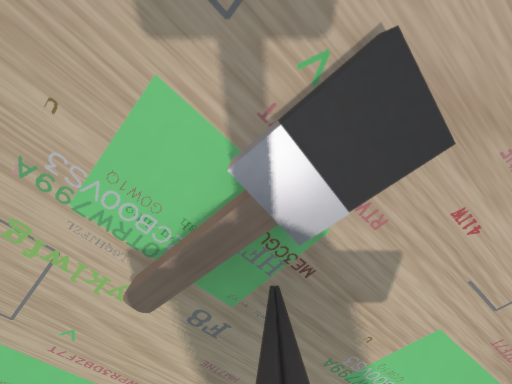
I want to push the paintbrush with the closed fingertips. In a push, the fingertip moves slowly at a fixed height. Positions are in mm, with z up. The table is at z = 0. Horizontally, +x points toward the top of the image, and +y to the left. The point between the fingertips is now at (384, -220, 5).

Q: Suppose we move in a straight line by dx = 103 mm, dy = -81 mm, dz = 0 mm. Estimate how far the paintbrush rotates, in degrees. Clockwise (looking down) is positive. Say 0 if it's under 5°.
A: 0
